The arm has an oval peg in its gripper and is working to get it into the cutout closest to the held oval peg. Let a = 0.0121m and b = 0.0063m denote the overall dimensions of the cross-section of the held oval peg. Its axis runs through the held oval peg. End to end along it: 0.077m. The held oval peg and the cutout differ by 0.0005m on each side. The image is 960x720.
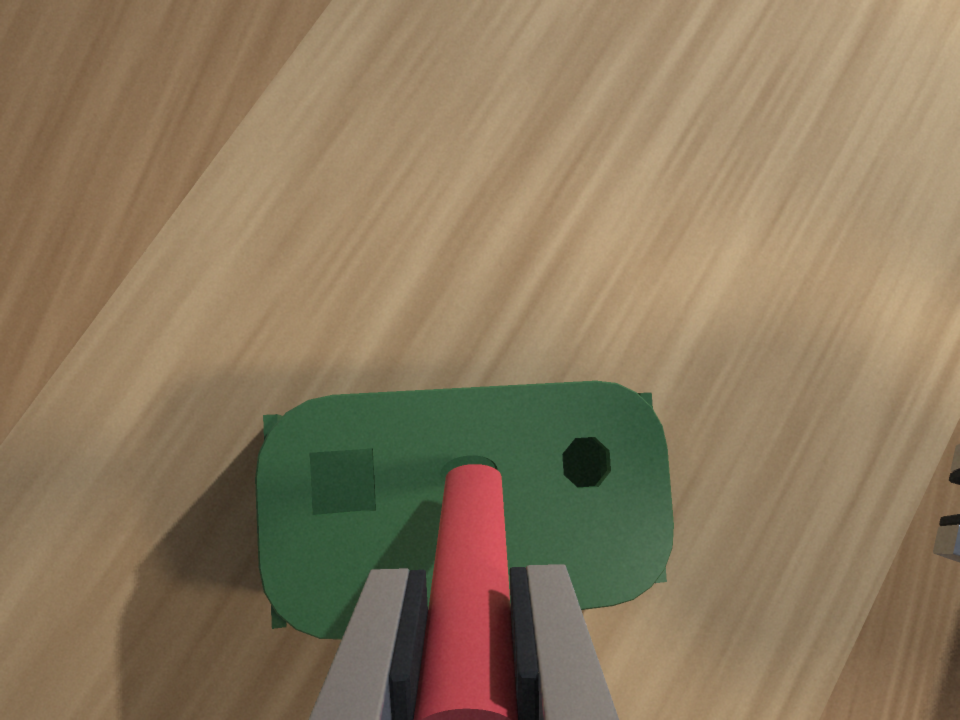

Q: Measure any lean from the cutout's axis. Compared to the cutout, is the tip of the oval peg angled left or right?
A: Right.
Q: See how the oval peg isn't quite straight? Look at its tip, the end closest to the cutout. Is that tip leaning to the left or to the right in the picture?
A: Right
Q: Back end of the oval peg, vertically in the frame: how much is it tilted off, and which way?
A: 18°, down
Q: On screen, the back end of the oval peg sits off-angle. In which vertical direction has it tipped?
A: Down
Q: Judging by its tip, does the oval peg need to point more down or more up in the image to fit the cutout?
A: down
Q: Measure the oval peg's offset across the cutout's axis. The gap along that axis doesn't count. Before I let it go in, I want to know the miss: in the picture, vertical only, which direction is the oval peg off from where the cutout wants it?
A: Down
